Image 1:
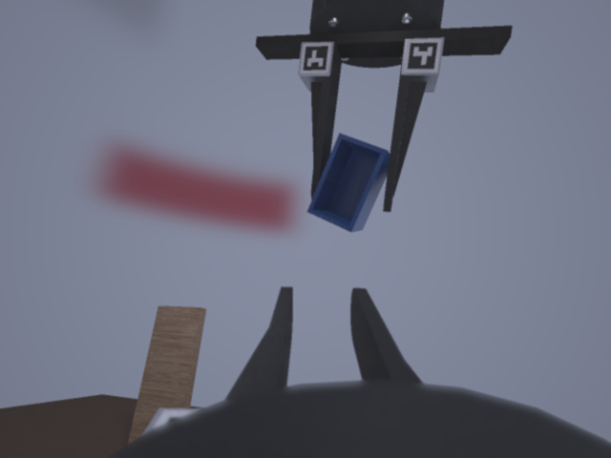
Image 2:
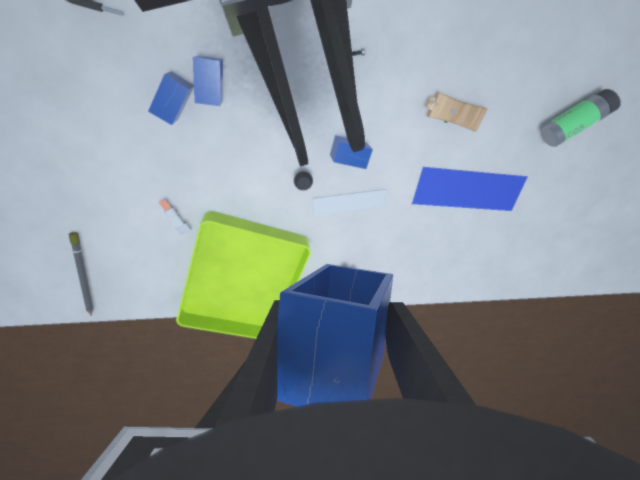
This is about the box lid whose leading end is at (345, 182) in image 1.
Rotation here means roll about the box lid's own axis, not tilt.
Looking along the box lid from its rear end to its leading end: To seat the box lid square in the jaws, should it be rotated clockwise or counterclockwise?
clockwise
